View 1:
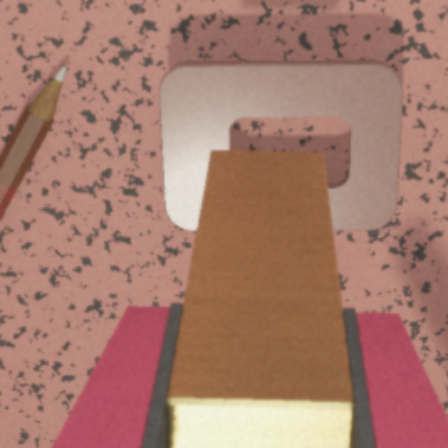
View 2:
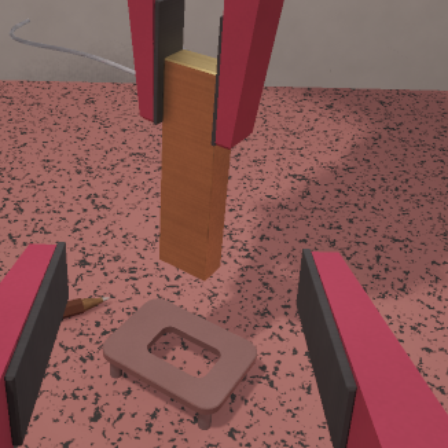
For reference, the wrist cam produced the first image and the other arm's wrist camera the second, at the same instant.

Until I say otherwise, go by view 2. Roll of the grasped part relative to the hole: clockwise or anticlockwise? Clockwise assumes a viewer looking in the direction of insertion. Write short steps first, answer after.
Across its tip, its midline runs from (168, 253) to (211, 274)
Matched to the hole, that would run from (167, 253) to (212, 273)
So it's rolled about 2° clockwise
Answer: clockwise
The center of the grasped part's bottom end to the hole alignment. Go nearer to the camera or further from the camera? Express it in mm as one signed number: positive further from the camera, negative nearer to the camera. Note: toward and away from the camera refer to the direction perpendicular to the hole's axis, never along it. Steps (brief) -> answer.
View 2: tip at (189, 263), hole at (183, 351)
View 1: tip at (266, 177), hole at (289, 153)
Let g be the gap along the axis, d the offset away from view 2's camera, and s the offset to the right in view 2
s ≈ 0.3 mm
In view 2 it looks 31.3 mm out along the axis: 0.68 g + 0.73 d = 31.3
In view 1 it looks 4.3 mm out along the axis: 0.35 g - 0.82 d - 0.45 s = 4.3
Solving: g = 35.5 mm, d = 9.8 mm
Answer: -9.8
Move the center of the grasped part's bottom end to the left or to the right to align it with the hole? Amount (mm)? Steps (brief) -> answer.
Tip at (189, 263), hole at (183, 351)
Gap along the axis ≈ 35.4 mm
Pushed straight in, it lands at (185, 332)
Its miss has a component of 0.7 px to the right
Scale that way ≈ 2.55 px/mm
Offset = 0.7 / 2.55 = 0.3 mm
Answer: left, 0.3 mm
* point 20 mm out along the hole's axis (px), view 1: (291, 188)
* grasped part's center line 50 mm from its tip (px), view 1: (262, 314)
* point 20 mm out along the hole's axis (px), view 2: (185, 312)
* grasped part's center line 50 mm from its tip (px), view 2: (196, 143)
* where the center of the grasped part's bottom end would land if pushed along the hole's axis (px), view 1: (268, 116)
